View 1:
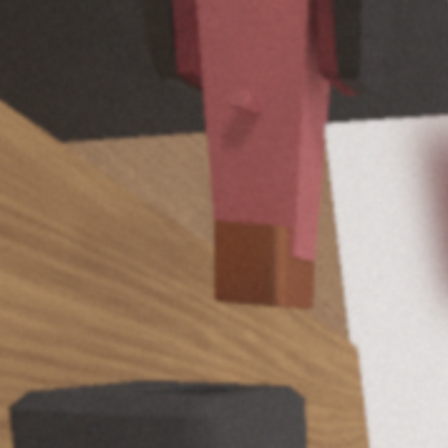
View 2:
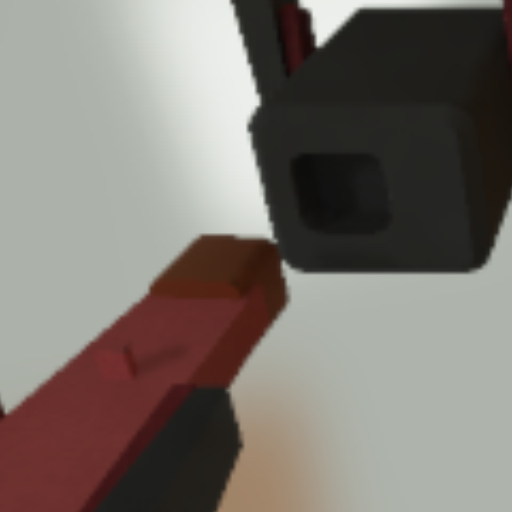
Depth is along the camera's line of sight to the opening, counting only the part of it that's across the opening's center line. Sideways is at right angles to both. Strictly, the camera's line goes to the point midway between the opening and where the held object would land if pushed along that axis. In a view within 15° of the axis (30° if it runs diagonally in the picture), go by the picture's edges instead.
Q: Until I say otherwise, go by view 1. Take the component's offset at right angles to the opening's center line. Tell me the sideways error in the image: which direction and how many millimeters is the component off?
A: Right, 8 mm
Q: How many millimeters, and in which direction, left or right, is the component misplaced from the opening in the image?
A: 8 mm, right
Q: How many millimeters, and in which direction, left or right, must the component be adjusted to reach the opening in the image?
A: 8 mm, left
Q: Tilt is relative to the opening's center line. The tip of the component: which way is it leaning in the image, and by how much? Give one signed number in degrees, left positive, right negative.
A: 3°
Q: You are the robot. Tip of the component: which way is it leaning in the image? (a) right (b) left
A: b
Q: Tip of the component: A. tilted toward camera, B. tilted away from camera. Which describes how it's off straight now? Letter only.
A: B
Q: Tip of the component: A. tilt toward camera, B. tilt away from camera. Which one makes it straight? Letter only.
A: A
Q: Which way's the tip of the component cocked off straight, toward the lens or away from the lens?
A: Away
